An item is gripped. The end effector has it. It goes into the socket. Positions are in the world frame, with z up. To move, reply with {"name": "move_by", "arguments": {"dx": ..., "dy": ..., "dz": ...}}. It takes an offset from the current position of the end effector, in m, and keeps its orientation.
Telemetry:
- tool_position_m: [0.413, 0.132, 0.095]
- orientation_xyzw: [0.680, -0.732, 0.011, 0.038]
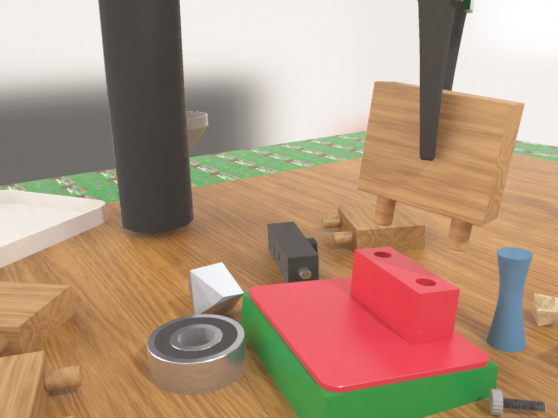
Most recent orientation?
[0.680, -0.732, 0.011, 0.038]
